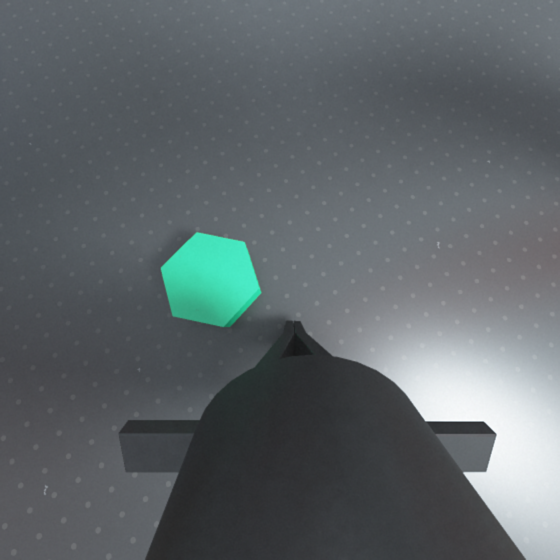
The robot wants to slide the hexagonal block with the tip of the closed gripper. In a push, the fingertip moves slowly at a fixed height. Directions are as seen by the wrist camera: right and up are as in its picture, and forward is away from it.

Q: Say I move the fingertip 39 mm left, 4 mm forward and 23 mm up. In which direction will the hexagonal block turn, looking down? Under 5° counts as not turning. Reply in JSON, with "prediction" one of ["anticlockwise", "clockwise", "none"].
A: {"prediction": "none"}

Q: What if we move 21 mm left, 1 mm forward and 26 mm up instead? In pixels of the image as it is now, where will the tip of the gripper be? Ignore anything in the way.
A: [260, 292]

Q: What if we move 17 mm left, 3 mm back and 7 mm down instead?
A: [266, 345]

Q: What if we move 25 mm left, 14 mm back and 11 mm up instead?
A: [250, 319]

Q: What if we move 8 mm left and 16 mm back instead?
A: [280, 339]
